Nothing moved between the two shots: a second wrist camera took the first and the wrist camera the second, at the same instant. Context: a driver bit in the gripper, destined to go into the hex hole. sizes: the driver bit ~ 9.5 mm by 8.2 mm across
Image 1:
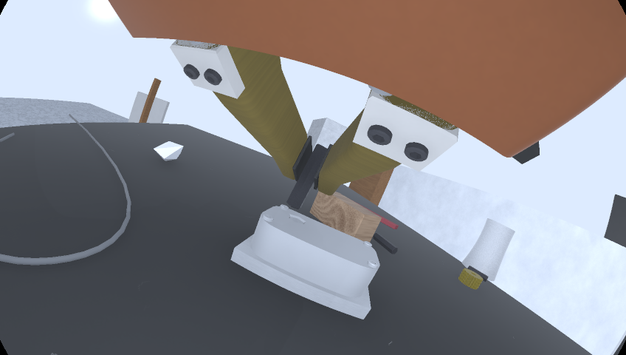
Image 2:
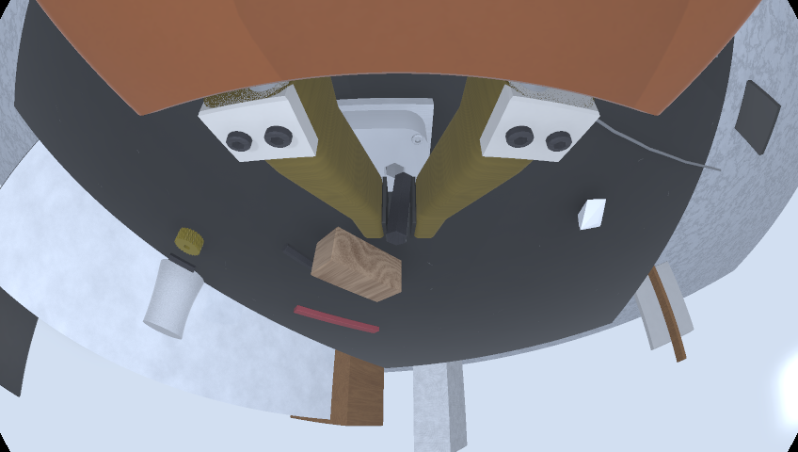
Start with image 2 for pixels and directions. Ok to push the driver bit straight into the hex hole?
No. Swing the driver bit's tail end 5 degrees right, pivoting on its tip. Move the driver bit 4.6 mm left and 1.7 mm away from the camera. Then push it straight in.
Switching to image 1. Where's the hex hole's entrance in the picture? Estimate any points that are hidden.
[296, 219]
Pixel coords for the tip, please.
[293, 205]
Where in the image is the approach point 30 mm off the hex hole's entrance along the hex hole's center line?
[316, 171]
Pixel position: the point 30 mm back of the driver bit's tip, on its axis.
[318, 158]
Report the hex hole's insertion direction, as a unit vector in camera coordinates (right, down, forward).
[-0.38, 0.92, 0.11]
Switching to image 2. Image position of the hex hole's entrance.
[394, 172]
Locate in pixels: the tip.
[403, 178]
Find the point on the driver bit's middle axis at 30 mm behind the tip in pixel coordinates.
[397, 225]
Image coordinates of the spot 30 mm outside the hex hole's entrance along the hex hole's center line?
[393, 216]
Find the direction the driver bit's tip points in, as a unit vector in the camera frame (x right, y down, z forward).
[0.09, -0.77, 0.63]
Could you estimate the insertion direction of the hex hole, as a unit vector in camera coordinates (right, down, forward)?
[0.00, -0.78, 0.63]
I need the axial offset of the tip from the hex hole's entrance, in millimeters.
6.9 mm
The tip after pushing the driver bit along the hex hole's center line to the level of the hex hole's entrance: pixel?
[403, 169]
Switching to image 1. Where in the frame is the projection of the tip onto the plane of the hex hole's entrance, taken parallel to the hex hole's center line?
[288, 216]
